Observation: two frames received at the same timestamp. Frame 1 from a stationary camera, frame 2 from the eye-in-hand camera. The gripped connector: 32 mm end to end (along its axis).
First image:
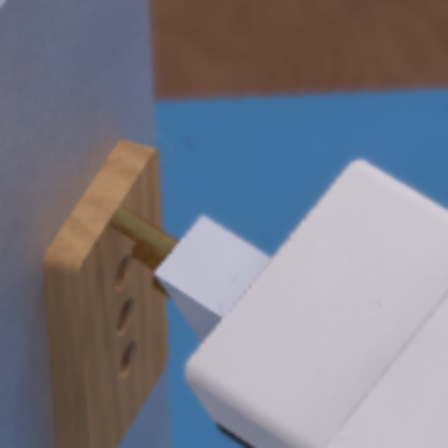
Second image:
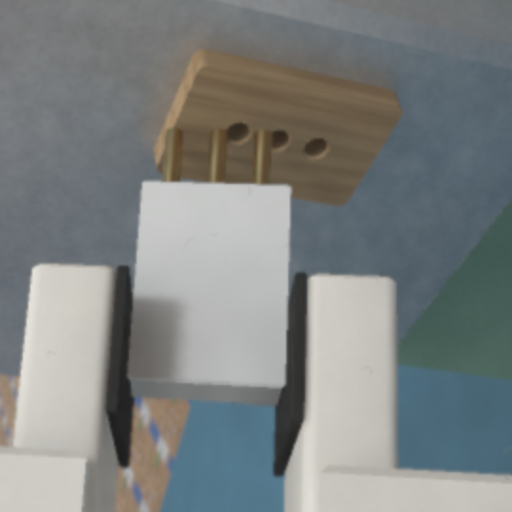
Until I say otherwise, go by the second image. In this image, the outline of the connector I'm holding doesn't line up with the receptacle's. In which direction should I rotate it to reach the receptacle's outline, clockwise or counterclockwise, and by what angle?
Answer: Clockwise, 21.2°.
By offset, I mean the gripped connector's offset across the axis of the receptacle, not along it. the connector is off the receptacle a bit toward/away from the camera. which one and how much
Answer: toward, 5 mm
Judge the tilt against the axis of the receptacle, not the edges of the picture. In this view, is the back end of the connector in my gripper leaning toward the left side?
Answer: Yes
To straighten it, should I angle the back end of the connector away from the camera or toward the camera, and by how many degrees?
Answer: Toward the camera, 15.8 degrees
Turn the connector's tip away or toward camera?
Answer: away
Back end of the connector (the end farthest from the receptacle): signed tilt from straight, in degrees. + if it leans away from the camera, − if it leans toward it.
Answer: 15.8°
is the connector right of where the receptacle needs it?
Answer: no
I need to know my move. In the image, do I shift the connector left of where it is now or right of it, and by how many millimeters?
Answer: Right of it, 6 mm
